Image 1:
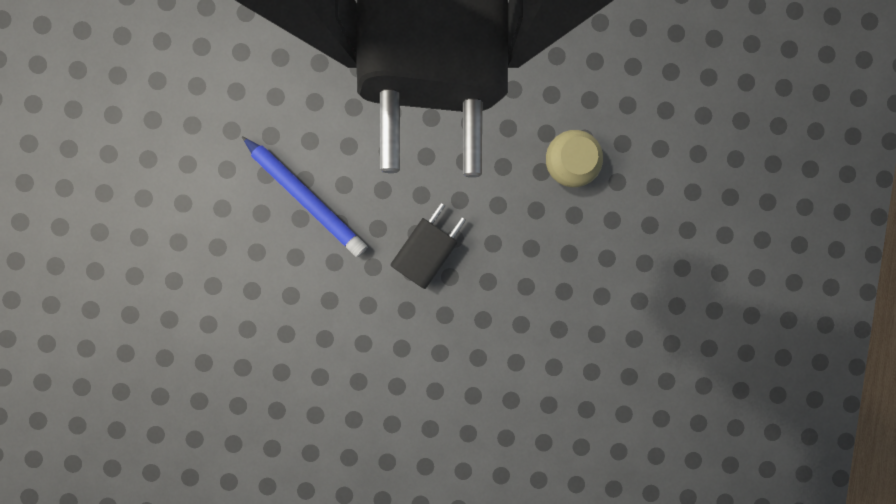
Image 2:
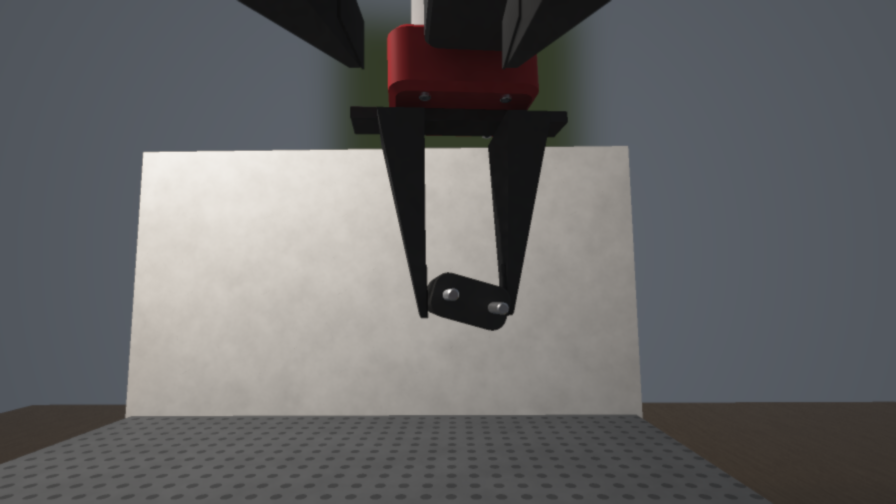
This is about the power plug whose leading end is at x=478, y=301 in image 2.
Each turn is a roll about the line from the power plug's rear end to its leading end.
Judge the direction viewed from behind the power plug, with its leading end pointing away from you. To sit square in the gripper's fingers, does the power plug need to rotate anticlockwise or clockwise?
clockwise
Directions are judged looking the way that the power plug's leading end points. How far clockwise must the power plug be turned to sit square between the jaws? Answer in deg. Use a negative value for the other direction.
17
